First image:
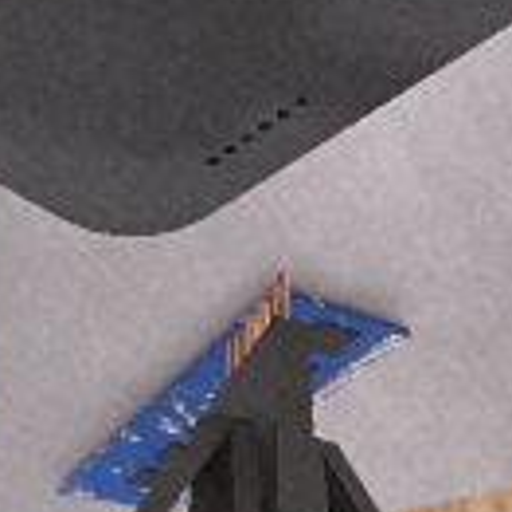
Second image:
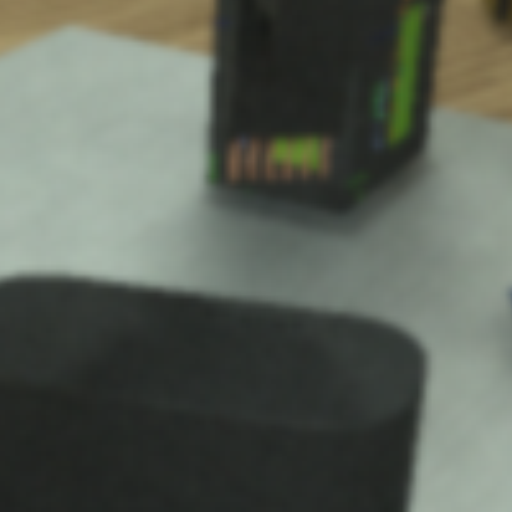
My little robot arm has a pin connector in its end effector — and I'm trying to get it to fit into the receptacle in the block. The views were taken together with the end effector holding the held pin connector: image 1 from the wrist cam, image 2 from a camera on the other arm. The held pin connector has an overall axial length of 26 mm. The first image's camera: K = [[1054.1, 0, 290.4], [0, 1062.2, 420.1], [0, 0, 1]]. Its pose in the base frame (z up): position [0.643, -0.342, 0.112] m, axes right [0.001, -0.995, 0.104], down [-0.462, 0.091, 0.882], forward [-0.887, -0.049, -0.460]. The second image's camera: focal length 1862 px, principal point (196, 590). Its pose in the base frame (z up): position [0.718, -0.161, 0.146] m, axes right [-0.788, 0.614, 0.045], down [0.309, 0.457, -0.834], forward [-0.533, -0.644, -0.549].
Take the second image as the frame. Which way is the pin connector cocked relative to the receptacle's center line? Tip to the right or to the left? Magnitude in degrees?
Left, 1.4°

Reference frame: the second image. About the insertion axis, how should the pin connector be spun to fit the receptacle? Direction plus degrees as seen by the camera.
CW 26.2°

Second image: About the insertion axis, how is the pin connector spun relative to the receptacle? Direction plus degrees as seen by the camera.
CCW 26.2°

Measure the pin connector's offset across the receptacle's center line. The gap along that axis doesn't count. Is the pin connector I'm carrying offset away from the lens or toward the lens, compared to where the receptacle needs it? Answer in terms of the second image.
It's offset toward the lens.

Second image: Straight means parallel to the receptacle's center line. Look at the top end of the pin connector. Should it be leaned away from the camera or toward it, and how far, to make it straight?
Away from the camera, 5.0 degrees
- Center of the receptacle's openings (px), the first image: (256, 133)
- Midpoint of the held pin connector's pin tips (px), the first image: (256, 310)
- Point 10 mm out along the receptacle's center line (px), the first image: (265, 206)
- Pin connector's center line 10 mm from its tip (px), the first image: (257, 396)
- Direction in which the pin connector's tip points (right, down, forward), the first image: [-0.02, -0.87, 0.50]
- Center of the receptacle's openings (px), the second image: (253, 319)
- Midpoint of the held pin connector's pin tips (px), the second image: (277, 177)
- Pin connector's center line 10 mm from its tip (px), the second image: (284, 108)
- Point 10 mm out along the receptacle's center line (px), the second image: (257, 255)
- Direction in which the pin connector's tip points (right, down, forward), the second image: [-0.06, 0.78, 0.62]
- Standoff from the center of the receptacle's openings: 22.0 mm
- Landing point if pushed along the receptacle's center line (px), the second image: (267, 322)
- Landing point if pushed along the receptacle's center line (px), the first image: (239, 141)
